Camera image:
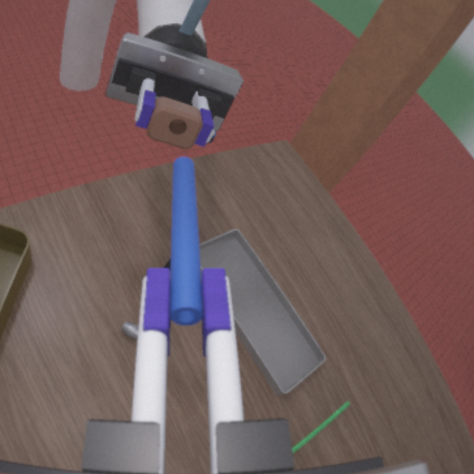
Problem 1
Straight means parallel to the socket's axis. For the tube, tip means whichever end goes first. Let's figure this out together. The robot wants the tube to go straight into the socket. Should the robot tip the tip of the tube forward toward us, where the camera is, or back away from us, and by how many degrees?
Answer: Forward toward us, 3 degrees.
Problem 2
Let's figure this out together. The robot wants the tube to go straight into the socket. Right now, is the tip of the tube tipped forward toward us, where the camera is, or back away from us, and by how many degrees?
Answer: Back away from us, 3 degrees.
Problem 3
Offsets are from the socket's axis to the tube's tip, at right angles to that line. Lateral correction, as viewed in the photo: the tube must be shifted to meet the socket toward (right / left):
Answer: Left
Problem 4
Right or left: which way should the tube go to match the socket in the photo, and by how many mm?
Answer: Left, 2.1 mm
